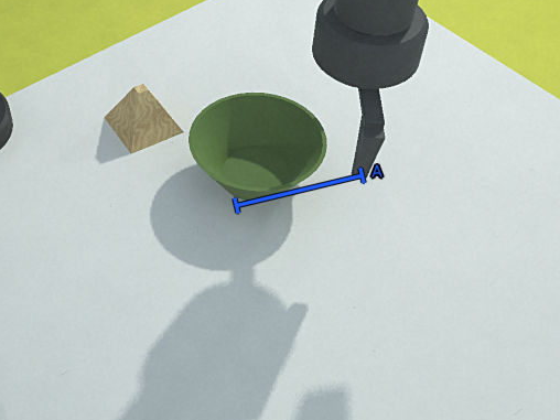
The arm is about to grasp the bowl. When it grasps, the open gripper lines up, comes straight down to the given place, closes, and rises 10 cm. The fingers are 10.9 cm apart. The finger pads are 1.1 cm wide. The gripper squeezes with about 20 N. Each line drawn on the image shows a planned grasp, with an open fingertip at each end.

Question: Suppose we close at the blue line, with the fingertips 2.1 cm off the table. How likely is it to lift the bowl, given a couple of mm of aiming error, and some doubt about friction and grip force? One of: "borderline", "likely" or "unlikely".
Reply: unlikely
